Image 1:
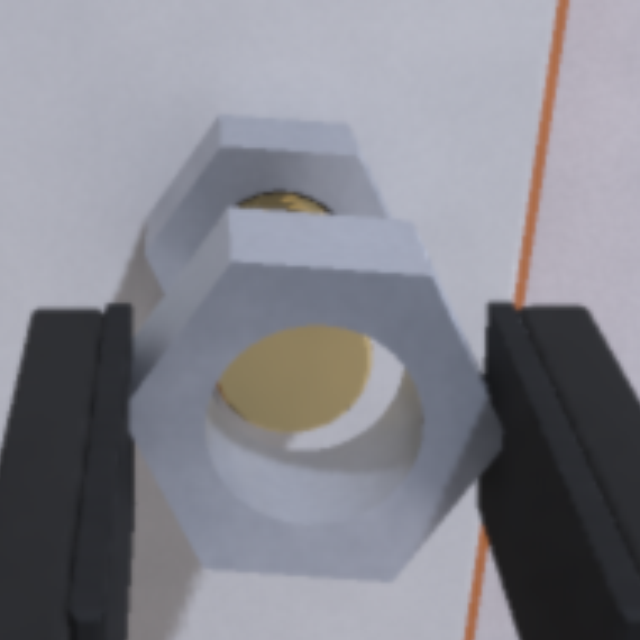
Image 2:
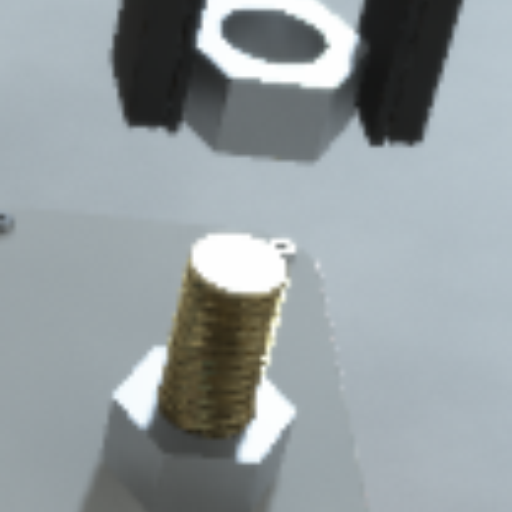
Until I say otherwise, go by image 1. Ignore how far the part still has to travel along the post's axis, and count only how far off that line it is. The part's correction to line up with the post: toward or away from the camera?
Away
